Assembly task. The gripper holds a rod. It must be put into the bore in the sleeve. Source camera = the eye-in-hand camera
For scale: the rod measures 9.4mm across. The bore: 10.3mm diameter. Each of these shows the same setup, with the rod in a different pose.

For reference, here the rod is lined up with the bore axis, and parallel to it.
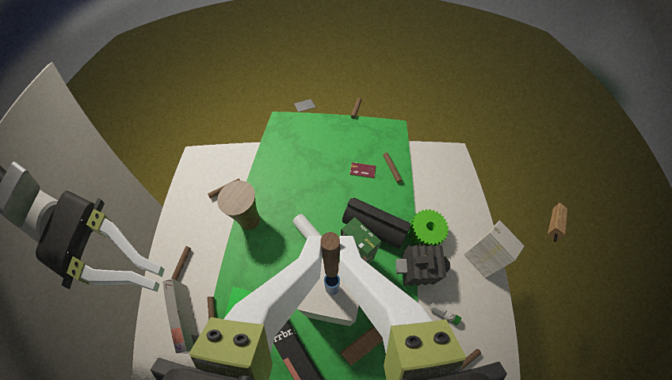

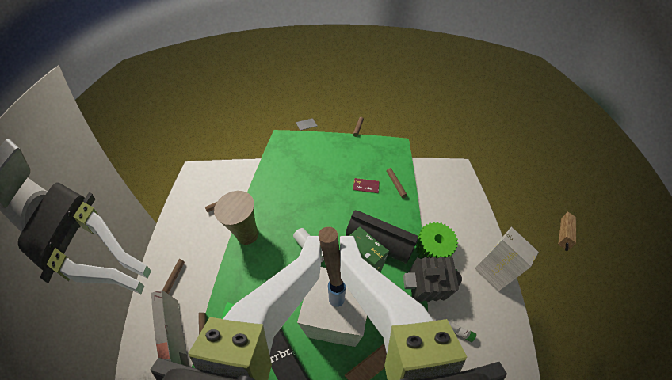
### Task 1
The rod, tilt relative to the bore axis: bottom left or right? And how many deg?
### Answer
right, 5°

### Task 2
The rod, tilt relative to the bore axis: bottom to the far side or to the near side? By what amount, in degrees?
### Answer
near side, 2°
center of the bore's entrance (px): (337, 285)
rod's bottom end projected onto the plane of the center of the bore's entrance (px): (336, 283)

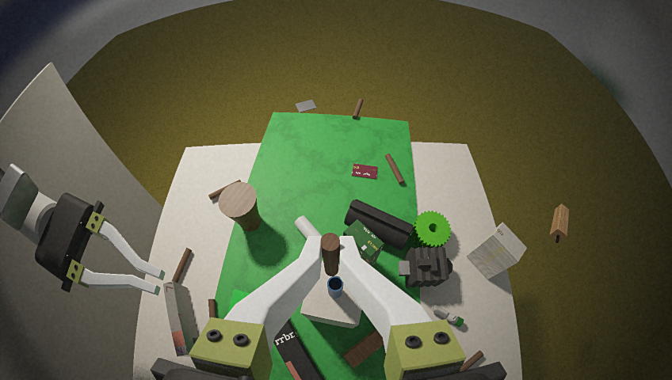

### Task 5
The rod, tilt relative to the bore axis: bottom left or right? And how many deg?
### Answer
0°

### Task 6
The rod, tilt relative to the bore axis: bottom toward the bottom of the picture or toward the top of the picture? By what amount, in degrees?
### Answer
up, 1°
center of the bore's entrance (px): (335, 283)
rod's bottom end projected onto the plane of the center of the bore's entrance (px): (332, 278)

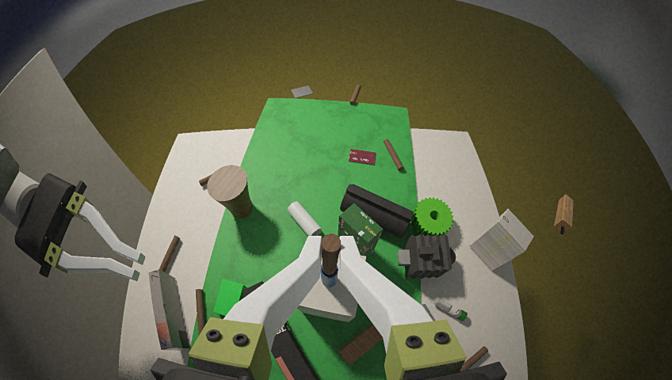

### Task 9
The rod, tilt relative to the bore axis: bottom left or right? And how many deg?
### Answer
left, 2°

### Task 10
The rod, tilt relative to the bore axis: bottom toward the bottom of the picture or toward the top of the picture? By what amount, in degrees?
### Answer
up, 2°
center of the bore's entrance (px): (329, 269)
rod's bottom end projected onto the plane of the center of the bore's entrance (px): (329, 269)

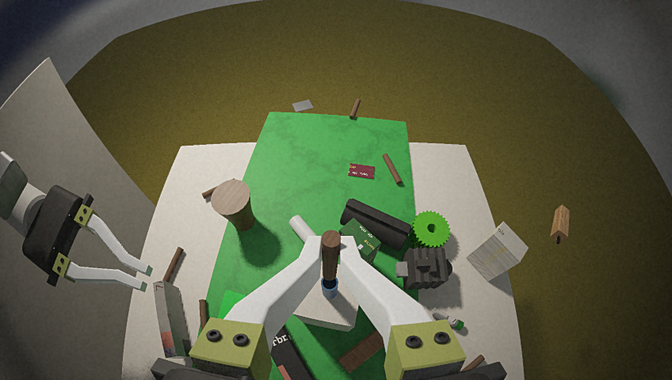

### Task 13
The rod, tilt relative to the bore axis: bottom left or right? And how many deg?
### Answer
left, 1°

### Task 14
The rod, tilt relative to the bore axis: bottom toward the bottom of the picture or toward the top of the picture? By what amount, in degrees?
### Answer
down, 2°
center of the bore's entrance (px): (329, 282)
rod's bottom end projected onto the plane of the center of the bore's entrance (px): (329, 280)

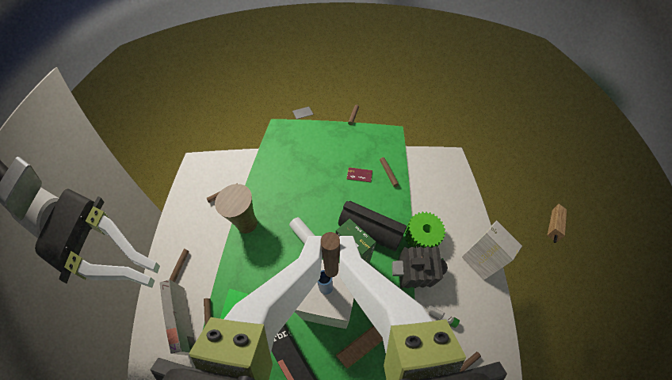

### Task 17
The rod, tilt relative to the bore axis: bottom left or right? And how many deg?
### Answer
0°

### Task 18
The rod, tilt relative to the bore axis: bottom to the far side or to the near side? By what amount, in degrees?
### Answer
far side, 3°
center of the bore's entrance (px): (324, 277)
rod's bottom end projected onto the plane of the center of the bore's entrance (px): (332, 281)

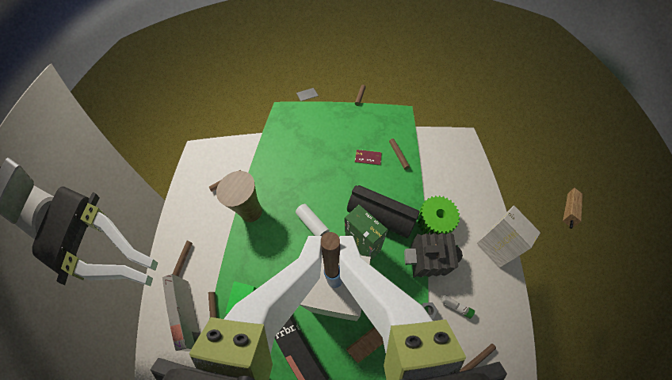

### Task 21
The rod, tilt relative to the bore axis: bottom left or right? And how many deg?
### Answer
left, 3°

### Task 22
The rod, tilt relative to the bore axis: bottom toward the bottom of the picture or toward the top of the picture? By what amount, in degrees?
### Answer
down, 1°
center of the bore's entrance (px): (332, 271)
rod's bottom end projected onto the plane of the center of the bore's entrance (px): (332, 274)

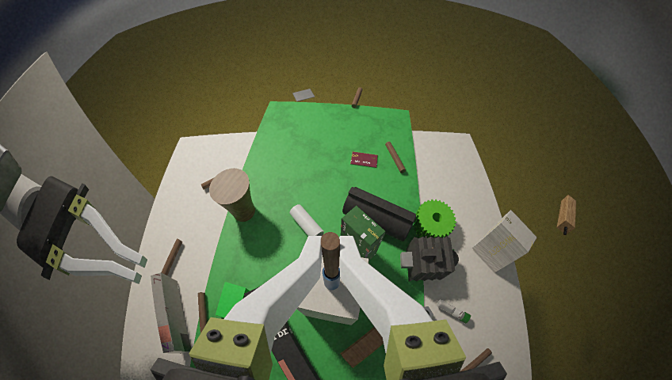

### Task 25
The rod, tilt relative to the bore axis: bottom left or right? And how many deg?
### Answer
0°

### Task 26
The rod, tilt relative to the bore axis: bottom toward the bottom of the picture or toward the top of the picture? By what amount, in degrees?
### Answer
0°
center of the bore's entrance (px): (331, 272)
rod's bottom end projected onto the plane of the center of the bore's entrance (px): (331, 271)
